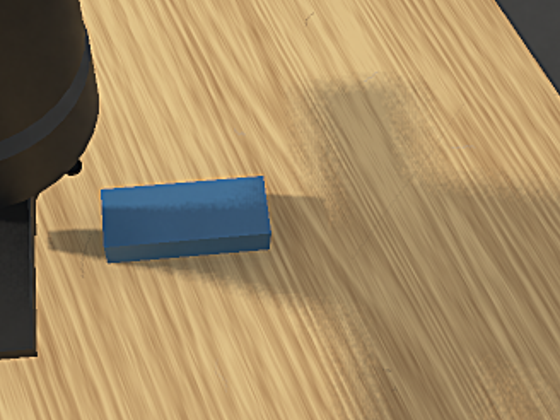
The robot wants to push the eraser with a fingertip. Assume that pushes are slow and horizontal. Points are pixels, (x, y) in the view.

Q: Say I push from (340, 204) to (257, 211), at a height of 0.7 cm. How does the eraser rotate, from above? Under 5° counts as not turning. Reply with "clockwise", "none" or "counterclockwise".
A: none
